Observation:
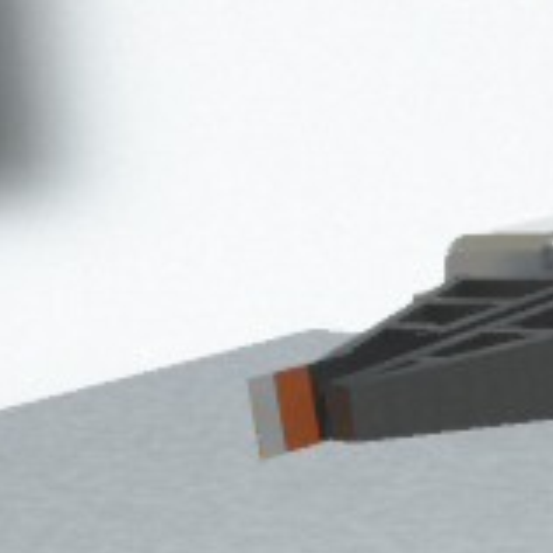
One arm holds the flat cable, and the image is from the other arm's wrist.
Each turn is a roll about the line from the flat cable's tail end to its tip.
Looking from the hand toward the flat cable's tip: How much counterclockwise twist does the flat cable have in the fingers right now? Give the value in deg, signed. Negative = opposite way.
-4
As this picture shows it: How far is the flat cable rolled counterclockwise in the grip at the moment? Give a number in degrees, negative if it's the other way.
4
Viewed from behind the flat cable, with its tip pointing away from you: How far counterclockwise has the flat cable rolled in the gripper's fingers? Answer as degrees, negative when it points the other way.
-4
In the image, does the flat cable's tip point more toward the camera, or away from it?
Toward
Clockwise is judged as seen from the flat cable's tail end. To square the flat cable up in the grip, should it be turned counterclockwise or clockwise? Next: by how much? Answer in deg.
4 degrees counterclockwise
